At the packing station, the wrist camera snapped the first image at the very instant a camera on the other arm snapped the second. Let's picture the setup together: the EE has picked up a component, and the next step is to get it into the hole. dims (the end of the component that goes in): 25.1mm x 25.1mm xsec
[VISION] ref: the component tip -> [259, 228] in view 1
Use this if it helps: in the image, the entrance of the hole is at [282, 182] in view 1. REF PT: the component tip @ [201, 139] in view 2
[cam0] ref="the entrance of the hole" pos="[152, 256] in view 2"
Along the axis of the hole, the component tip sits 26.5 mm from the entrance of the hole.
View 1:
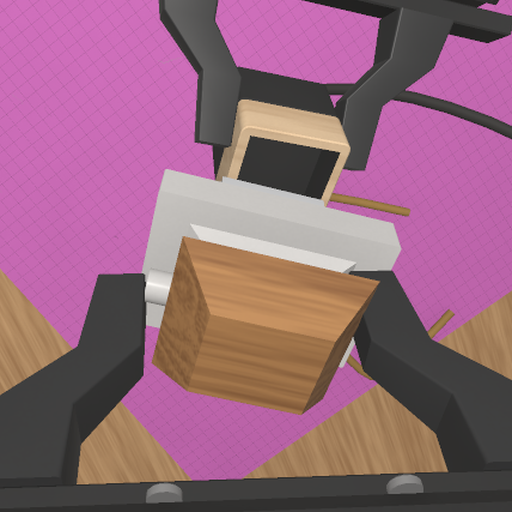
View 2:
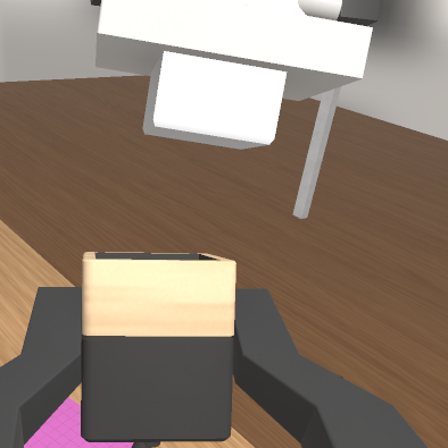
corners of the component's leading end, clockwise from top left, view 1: [225, 176], [319, 199], [291, 275], [203, 255]
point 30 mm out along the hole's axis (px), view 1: [297, 250]
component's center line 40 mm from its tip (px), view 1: [258, 335]
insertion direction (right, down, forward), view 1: [-0.05, -0.65, 0.76]
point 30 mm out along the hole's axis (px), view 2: [155, 123]
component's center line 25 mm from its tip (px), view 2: [221, 22]
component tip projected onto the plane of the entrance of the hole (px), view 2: [198, 257]
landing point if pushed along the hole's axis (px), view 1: [250, 170]
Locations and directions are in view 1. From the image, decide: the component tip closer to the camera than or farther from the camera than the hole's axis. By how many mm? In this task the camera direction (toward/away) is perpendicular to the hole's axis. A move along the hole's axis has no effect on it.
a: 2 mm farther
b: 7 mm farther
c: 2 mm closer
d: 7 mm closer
d
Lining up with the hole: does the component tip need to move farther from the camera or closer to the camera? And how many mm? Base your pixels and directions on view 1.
farther, 7 mm
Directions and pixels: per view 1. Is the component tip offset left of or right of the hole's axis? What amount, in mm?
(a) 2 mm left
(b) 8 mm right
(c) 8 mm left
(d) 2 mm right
c
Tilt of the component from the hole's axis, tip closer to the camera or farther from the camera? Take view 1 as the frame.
farther
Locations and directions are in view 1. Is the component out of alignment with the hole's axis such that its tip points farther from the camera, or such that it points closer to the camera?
farther
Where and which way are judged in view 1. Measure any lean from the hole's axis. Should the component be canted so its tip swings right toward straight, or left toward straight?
Left
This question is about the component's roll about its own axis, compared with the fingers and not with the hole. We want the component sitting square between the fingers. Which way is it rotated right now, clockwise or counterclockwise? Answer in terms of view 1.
Right now it's rotated clockwise, by 12°.
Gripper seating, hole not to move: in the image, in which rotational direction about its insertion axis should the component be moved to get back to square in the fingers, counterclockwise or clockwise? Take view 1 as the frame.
Counterclockwise
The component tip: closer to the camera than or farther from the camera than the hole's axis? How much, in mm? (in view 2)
closer, 1 mm
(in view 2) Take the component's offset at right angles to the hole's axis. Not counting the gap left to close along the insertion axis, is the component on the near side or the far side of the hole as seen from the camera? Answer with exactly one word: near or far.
near
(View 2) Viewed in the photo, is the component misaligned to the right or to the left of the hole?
Right
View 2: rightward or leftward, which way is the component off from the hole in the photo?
rightward
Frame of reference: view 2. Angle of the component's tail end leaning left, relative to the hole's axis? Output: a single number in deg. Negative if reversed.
-8
